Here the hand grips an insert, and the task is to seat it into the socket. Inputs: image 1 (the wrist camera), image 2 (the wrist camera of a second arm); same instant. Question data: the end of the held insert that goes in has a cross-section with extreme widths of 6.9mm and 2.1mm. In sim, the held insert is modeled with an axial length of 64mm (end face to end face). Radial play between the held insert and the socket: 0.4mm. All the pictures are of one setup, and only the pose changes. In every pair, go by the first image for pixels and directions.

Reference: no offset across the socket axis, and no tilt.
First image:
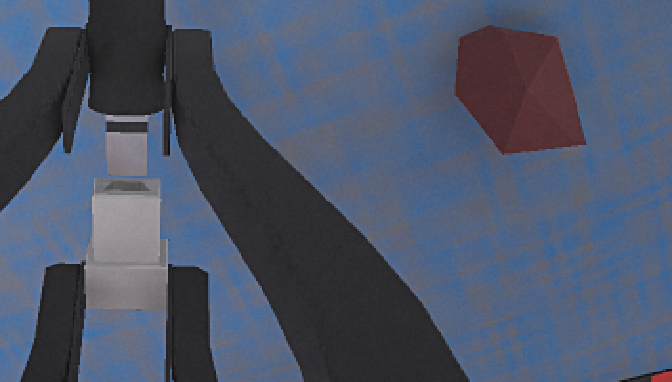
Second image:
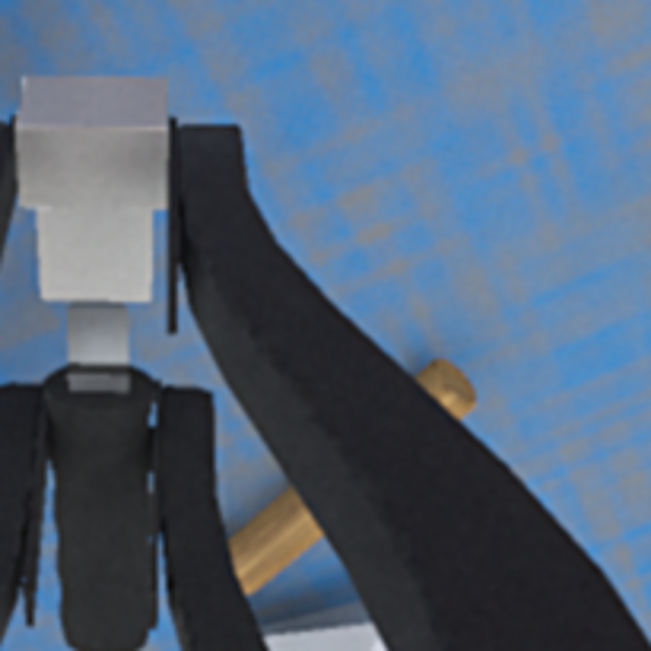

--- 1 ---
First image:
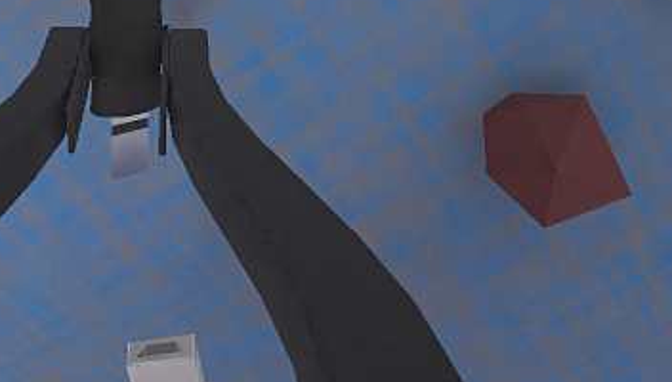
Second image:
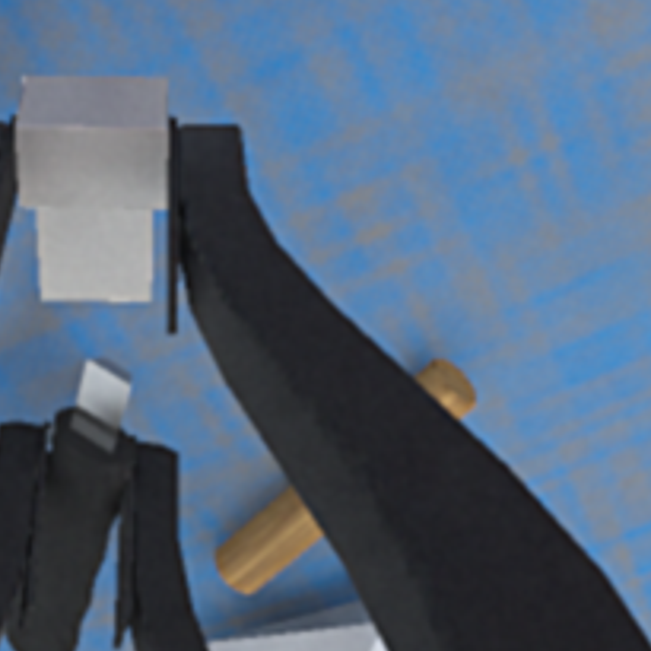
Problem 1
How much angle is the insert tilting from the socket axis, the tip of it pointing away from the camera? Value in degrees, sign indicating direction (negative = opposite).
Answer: 3

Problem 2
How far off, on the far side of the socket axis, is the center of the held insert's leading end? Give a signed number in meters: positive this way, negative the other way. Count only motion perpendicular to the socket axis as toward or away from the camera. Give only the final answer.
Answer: 0.015

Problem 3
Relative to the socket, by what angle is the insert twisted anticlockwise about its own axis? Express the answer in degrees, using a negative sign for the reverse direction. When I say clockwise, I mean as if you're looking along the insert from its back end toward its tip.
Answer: 32
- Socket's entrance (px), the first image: (160, 348)
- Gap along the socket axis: 0.028 m

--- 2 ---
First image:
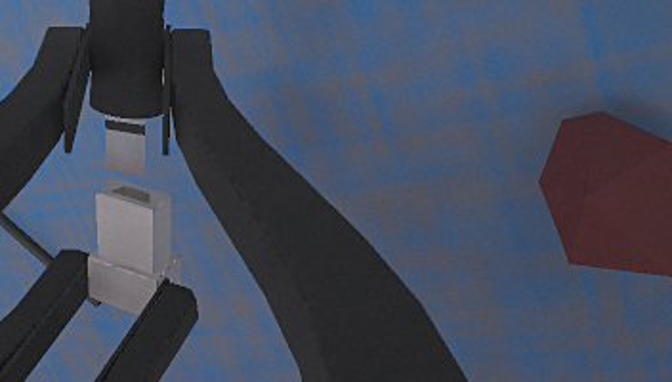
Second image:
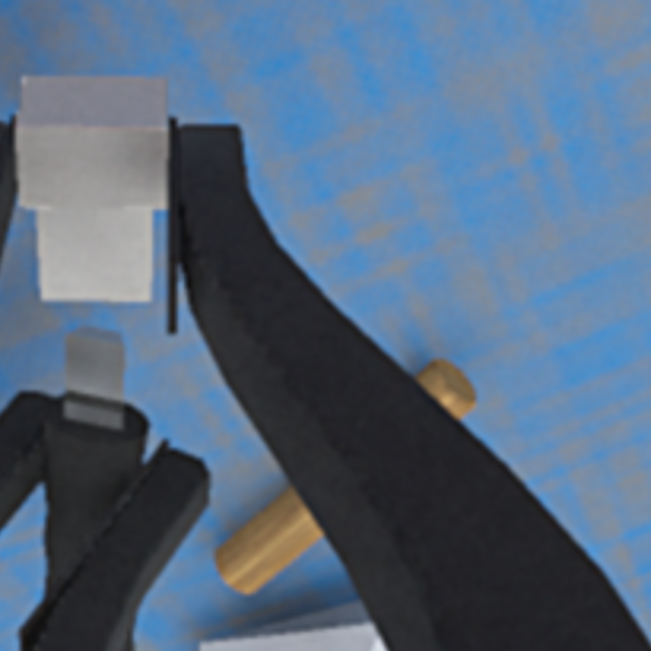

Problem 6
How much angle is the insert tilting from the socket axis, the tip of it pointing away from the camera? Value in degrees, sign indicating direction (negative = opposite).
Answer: 3

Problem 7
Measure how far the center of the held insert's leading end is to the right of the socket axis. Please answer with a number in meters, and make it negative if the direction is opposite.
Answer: -0.001

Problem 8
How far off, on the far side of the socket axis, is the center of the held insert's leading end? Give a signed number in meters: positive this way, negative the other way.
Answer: -0.002

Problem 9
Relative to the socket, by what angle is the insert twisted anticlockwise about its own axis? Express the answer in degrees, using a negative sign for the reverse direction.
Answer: 14
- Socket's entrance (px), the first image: (133, 193)
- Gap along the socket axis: 0.006 m

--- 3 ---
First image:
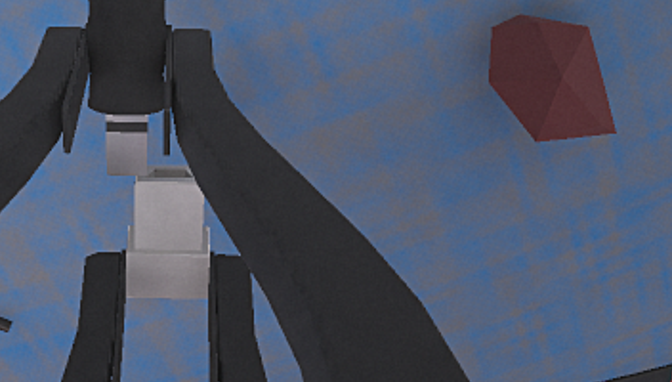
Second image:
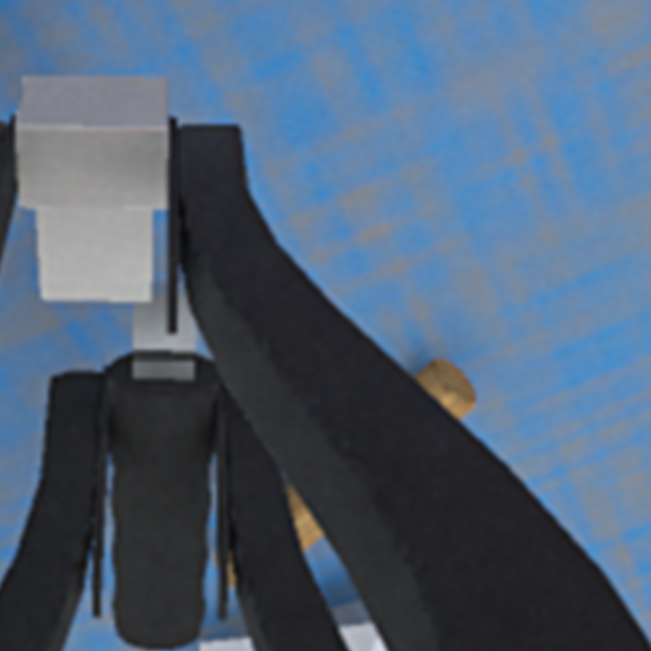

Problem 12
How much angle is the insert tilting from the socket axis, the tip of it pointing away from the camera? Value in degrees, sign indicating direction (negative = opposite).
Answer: 0

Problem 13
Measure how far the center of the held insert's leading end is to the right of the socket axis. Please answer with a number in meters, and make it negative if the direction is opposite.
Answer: -0.007

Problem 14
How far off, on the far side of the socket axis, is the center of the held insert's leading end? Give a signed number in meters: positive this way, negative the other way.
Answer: 0.000

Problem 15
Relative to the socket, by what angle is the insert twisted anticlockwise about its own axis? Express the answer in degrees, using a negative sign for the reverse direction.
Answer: 0
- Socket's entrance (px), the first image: (169, 173)
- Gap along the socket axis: 0.000 m

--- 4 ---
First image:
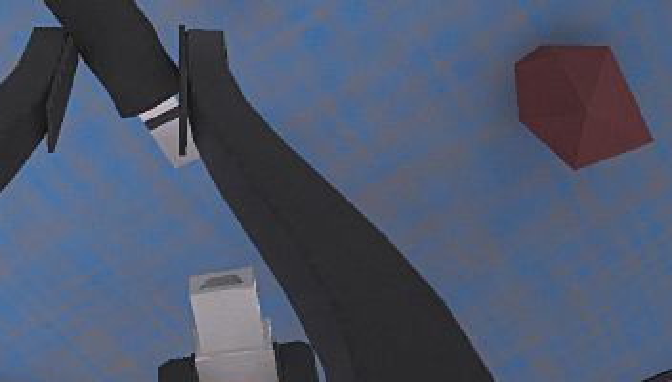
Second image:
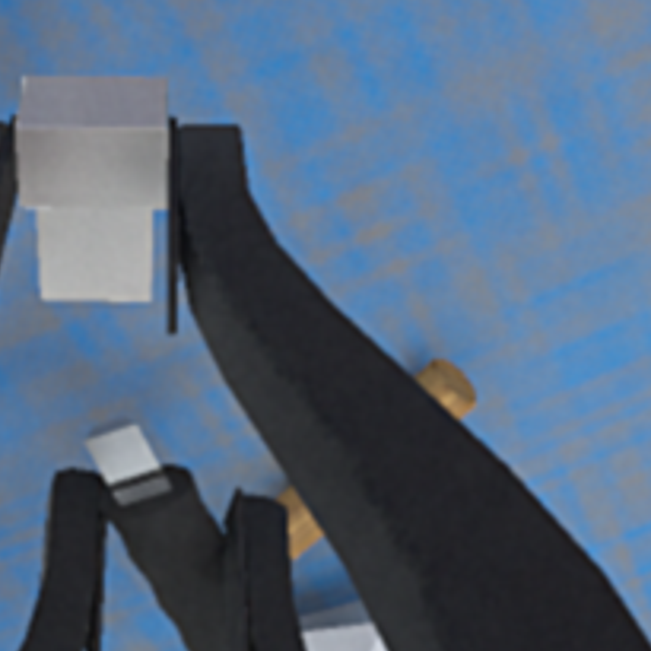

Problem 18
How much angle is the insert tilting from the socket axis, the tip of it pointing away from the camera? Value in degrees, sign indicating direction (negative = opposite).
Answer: -2

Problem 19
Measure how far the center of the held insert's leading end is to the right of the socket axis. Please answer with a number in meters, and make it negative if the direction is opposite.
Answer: -0.001

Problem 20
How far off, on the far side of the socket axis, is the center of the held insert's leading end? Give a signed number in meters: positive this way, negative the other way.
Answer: 0.002

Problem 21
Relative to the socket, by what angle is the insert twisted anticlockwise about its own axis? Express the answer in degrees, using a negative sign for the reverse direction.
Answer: -7
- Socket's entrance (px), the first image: (221, 281)
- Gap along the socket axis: 0.025 m

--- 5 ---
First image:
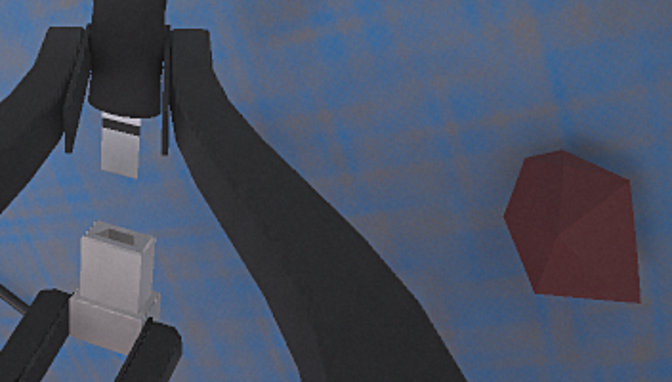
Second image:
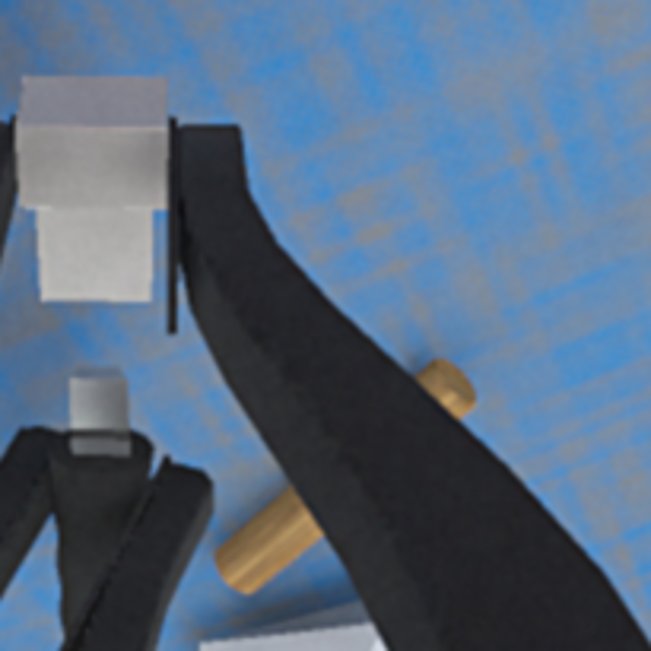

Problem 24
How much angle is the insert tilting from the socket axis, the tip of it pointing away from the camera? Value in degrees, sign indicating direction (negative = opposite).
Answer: 0

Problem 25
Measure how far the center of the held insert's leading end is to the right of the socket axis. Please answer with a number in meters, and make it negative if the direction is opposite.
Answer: 0.000

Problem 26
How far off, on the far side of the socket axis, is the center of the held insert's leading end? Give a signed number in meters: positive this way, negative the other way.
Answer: 0.000

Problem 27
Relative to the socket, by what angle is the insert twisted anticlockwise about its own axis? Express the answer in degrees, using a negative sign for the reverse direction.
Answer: 0
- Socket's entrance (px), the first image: (118, 236)
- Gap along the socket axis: 0.014 m
